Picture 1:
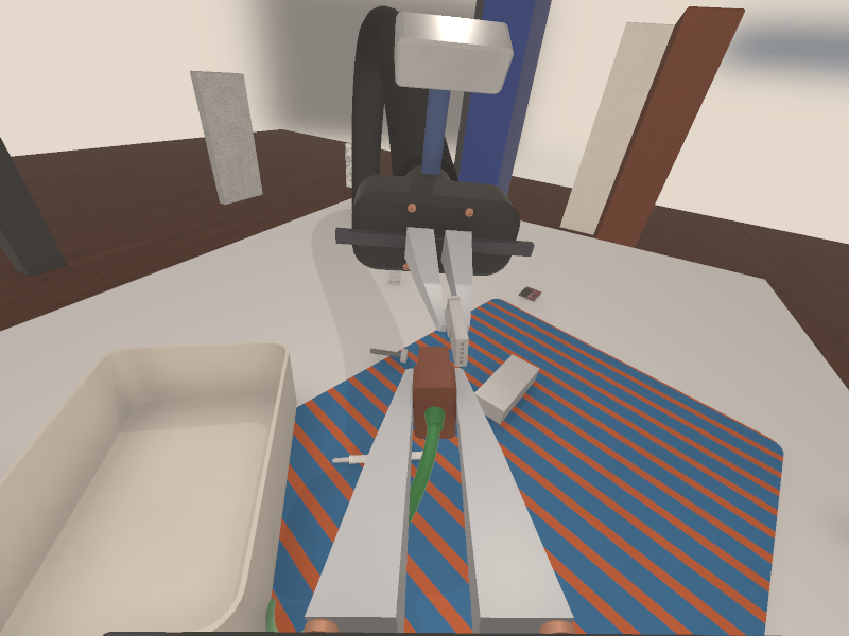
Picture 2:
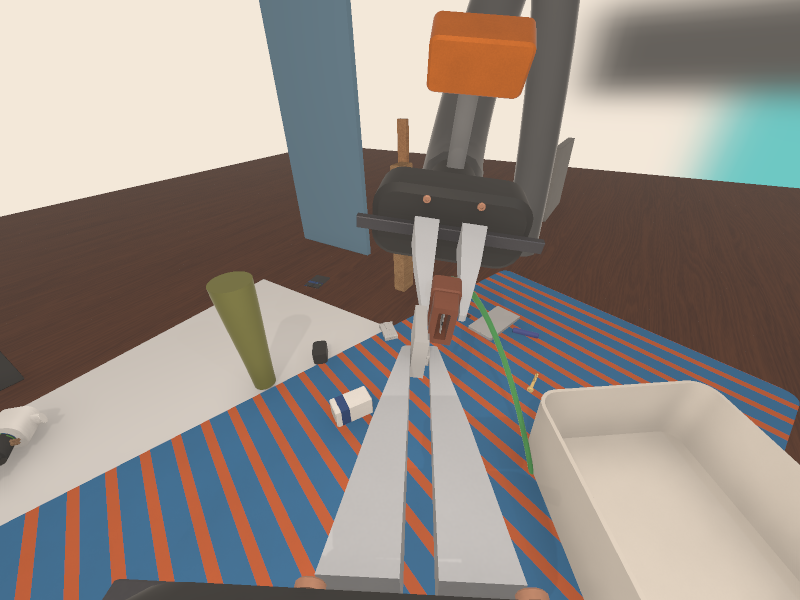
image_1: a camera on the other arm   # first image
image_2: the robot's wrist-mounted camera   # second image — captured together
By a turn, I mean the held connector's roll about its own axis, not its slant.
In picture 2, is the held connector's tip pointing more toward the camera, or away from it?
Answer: Away
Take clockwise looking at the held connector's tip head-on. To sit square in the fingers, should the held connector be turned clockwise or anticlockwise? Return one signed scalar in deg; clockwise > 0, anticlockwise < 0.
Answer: 8
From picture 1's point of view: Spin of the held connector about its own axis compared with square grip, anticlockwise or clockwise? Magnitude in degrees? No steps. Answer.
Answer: Anticlockwise, 8°
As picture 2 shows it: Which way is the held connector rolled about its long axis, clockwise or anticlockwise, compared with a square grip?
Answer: Clockwise
